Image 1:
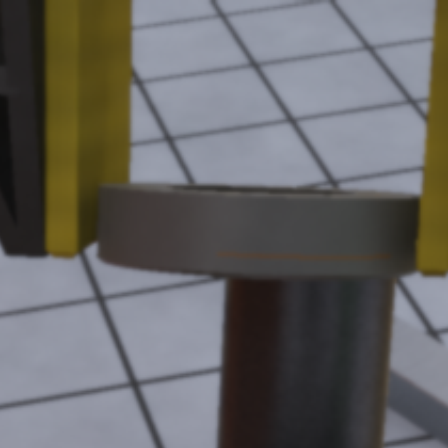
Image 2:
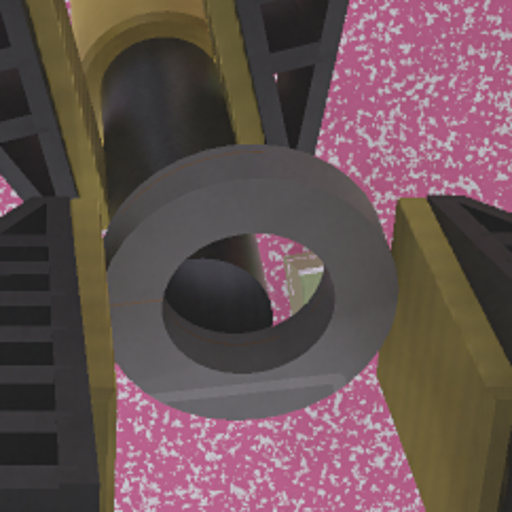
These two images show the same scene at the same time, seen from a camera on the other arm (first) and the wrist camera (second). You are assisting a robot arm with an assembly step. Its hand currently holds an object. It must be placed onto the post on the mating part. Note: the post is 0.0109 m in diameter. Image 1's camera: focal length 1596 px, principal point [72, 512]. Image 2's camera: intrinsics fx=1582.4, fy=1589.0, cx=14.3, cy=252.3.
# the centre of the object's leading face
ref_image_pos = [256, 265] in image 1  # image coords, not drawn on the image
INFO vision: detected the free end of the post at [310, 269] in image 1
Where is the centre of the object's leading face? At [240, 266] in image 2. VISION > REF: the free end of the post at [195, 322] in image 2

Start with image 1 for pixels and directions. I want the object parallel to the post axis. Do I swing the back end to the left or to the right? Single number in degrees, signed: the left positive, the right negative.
0
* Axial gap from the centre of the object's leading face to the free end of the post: 0.5 mm
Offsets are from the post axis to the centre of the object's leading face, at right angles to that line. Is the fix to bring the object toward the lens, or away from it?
Away from the lens, 4.7 mm.
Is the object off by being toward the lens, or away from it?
Toward the lens, 4.7 mm.
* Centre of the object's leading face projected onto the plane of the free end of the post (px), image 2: [239, 262]
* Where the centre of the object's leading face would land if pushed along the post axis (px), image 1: [256, 273]
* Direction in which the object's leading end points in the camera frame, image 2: [0.00, -0.56, 0.83]
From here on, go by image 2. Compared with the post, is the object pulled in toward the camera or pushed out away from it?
Pulled in
